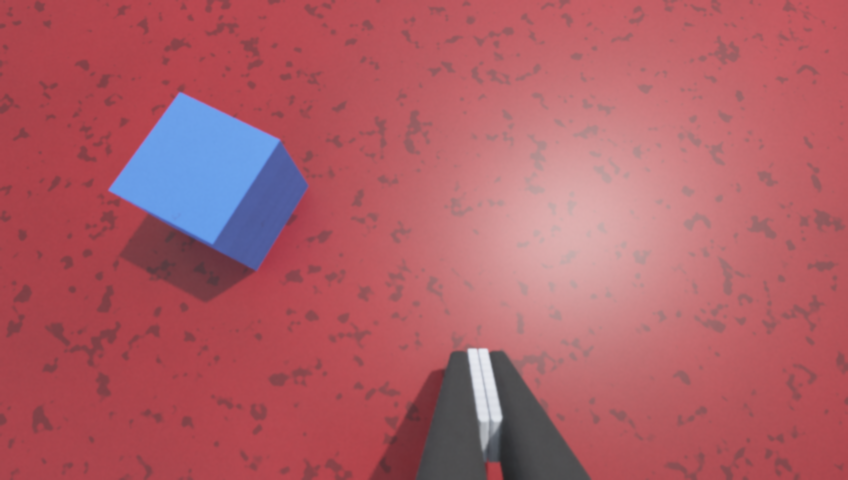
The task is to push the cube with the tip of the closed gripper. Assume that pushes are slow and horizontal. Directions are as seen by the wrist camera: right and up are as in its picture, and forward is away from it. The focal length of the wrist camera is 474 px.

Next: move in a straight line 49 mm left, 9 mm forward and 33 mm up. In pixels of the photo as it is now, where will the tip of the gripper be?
[249, 207]

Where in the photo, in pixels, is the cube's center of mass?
[221, 187]

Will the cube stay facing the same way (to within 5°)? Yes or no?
Yes

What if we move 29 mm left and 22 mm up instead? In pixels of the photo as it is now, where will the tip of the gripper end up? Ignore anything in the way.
[328, 258]
